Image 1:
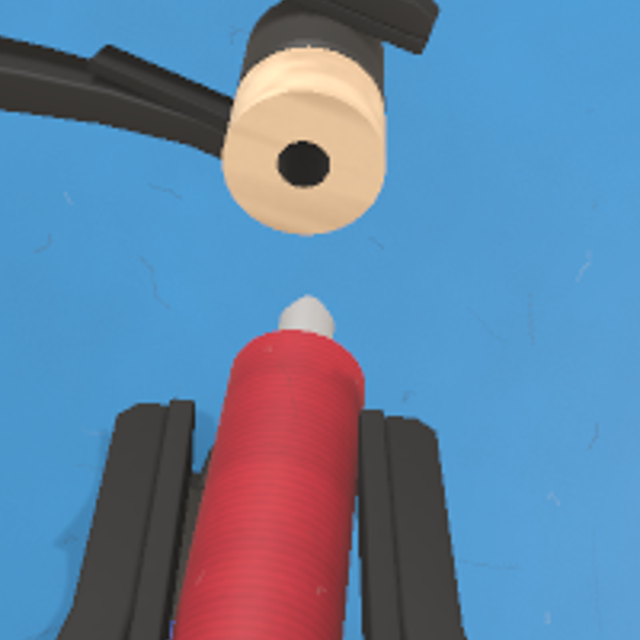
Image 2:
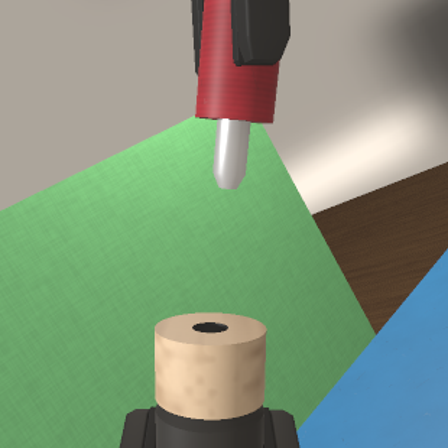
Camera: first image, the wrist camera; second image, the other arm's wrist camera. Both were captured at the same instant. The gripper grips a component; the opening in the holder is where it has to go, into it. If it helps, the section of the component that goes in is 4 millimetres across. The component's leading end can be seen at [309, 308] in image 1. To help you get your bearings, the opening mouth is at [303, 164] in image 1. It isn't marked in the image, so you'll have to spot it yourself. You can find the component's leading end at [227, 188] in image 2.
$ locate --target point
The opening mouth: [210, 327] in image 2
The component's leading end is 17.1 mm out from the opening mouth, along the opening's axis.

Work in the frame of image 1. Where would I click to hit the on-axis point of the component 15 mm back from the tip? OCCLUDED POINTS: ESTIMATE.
[285, 457]
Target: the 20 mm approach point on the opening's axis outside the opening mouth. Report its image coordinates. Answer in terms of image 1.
[289, 300]
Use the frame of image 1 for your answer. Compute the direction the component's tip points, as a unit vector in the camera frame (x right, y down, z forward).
[0.13, -0.47, 0.87]
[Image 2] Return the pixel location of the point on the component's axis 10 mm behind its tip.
[235, 103]
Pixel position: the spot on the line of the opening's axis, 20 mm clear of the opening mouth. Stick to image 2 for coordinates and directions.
[211, 164]
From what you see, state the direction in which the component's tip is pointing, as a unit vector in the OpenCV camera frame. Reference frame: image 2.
[-0.08, 0.97, 0.23]
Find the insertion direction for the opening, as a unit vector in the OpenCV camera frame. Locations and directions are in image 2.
[0.00, 0.98, 0.20]
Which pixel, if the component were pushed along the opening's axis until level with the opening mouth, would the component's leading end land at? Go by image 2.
[226, 322]
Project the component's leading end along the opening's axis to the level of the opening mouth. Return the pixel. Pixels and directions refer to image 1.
[318, 191]
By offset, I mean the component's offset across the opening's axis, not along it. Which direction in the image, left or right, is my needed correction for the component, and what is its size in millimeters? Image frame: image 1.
Left, 2 mm
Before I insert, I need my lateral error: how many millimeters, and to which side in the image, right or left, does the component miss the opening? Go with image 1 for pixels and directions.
2 mm, right
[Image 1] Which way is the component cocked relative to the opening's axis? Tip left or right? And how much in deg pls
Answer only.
Right, 3°
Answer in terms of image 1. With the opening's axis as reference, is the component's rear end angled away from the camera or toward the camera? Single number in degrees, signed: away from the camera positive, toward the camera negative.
4
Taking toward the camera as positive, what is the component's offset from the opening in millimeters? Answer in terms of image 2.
-2 mm
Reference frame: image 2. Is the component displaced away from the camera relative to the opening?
Yes
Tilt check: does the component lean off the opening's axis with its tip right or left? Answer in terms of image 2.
Left
